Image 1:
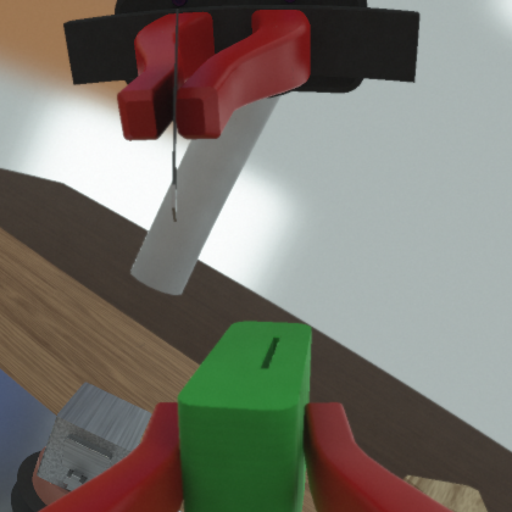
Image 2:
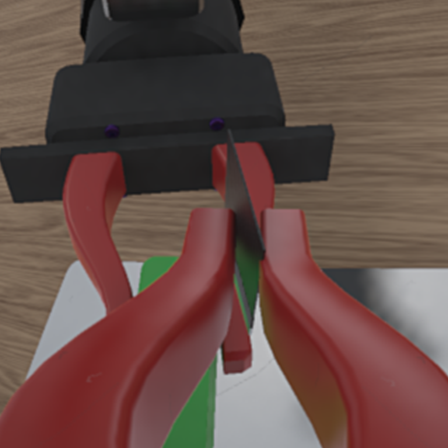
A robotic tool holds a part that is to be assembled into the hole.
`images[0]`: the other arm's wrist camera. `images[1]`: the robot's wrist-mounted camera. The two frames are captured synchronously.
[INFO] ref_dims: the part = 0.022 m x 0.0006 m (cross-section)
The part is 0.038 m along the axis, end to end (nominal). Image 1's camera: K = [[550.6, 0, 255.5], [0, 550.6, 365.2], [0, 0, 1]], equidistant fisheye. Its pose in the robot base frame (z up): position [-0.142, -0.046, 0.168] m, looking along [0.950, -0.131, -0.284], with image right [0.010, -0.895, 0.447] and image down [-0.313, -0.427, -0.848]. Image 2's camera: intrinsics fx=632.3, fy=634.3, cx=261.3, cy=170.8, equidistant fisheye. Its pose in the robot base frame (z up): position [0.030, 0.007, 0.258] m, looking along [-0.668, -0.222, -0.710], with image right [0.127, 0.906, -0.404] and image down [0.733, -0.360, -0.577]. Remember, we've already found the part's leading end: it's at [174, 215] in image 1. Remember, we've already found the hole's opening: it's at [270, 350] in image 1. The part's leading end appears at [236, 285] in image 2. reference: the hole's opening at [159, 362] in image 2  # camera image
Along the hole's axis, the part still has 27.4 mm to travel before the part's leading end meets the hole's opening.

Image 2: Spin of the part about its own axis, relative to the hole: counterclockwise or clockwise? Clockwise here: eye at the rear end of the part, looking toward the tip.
Counterclockwise

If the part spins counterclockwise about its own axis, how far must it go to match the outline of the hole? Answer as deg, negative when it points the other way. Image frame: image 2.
-15.8

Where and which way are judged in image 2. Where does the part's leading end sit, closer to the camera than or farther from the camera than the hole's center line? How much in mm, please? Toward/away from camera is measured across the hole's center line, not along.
Farther, 2 mm

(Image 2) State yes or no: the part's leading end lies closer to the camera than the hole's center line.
No

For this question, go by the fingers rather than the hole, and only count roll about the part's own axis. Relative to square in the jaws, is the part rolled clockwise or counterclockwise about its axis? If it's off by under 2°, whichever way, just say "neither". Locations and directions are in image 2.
Counterclockwise

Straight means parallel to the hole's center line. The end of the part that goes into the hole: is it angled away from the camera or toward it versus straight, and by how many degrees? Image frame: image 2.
Away from the camera, 9.4°
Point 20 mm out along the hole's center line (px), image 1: [272, 252]
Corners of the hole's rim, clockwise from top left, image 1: [273, 336], [279, 336], [267, 368], [259, 368]
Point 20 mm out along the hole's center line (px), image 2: [150, 321]
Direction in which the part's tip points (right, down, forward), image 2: [-0.07, 0.55, 0.83]
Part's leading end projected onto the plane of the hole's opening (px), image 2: [236, 346]
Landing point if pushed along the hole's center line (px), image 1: [178, 354]

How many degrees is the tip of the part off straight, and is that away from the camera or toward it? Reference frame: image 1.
9.4°, toward the camera

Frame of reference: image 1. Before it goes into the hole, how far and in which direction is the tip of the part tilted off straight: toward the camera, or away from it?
9.4° toward the camera
